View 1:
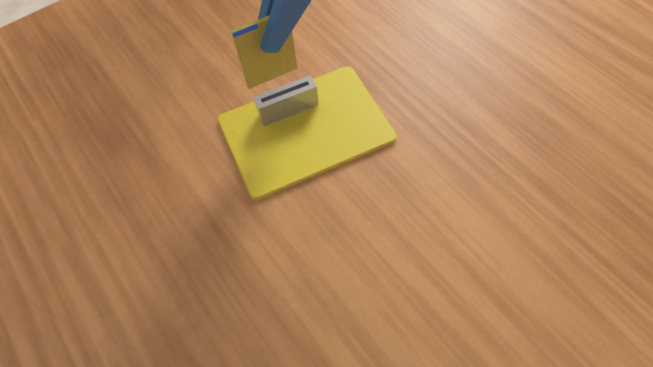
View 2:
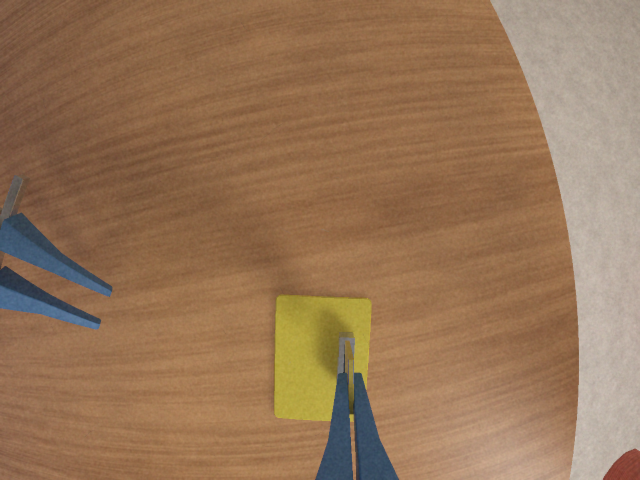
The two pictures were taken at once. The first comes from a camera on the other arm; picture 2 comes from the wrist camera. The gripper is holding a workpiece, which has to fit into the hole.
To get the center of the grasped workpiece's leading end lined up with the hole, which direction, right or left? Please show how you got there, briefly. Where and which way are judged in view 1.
Leading end at (272, 77), hole at (285, 91)
Gap along the axis ≈ 12.2 mm
Pushed straight in, it lands at (276, 95)
Its miss has a component of 9.2 px left
Scale that way ≈ 2.13 px/mm
Offset = 9.2 / 2.13 = 4.3 mm
Answer: right

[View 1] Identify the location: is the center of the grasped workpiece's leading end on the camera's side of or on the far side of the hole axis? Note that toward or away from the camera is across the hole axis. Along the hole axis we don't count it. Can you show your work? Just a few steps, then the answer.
View 1: leading end at (272, 77), hole at (285, 91)
View 2: leading end at (347, 363), hole at (345, 365)
Let g be the gap along the axis, d the offset away from view 1's camera, and s the offset to the right in view 1
s ≈ -4.4 mm
In view 1 it looks 7.1 mm out along the axis: 0.66 g + 0.75 d + 0.01 s = 7.1
In view 2 it looks 0.7 mm across the axis (right is positive): 0.91 d - 0.41 s = 0.7
Solving: g = 12.2 mm, d = -1.2 mm
Answer: camera's side

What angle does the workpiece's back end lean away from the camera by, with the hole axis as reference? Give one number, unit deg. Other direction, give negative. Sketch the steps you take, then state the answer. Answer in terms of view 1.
If it were straight, the workpiece would be seen about 43° from end-on
It's seen about 43° from end-on
Its back end leans 43 - 43 = 0°
Answer: 0
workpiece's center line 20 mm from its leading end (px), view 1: (265, 43)
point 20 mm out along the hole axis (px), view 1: (279, 61)
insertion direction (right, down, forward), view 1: [0.04, 0.48, 0.87]
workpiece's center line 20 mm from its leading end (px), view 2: (349, 377)
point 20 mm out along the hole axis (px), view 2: (347, 378)
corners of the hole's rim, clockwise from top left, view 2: (344, 342), (349, 342), (346, 386), (342, 386)
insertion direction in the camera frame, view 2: [0.03, 0.05, 1.00]
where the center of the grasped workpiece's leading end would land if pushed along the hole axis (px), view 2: (346, 356)
